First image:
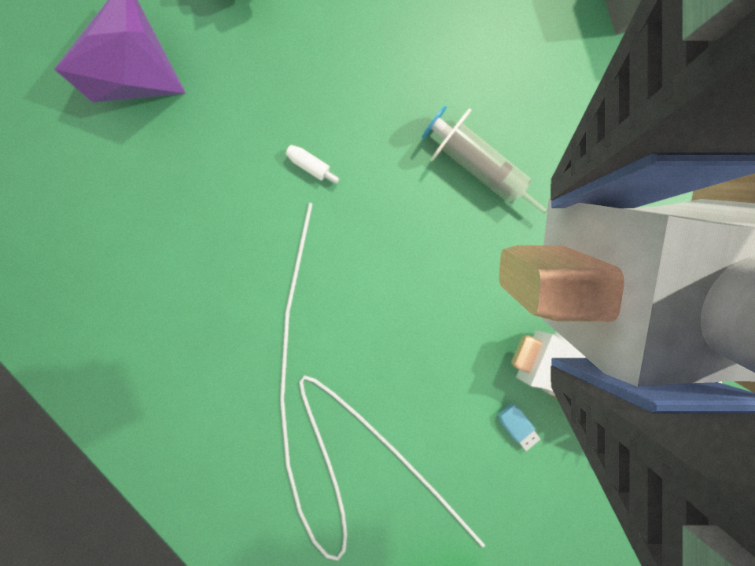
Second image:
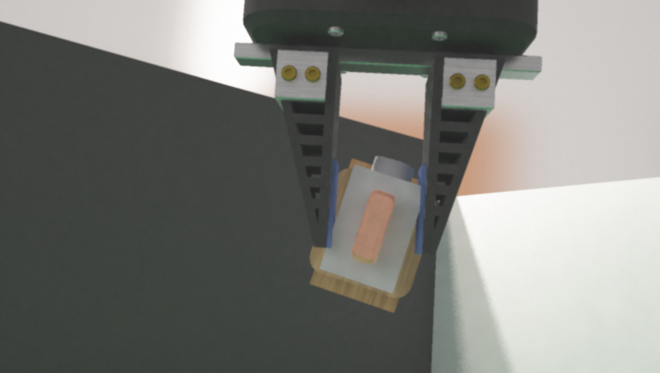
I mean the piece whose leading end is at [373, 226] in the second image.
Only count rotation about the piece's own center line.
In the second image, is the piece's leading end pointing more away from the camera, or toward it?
toward
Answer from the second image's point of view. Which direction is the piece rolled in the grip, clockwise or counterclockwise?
clockwise
